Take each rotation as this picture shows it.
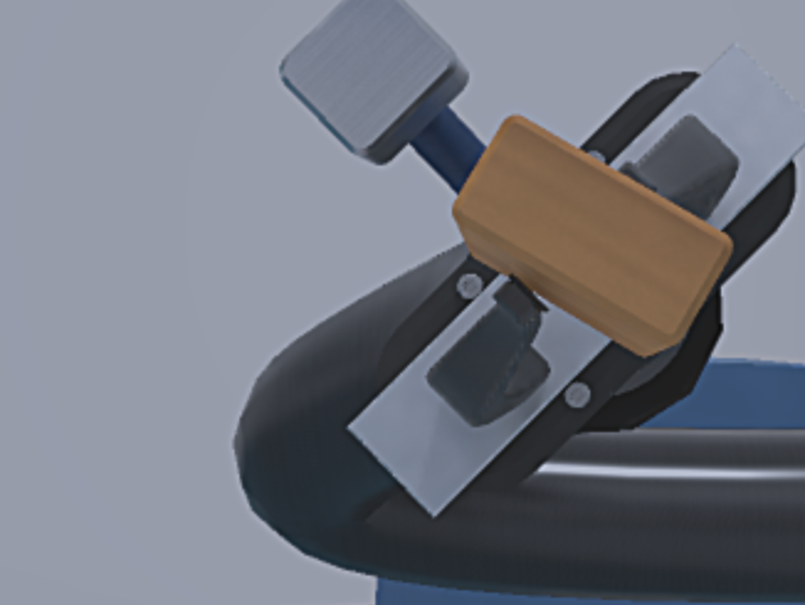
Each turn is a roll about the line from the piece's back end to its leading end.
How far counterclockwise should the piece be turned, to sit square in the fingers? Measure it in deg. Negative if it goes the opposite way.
-15

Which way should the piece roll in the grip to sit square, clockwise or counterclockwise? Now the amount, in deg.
15 deg clockwise
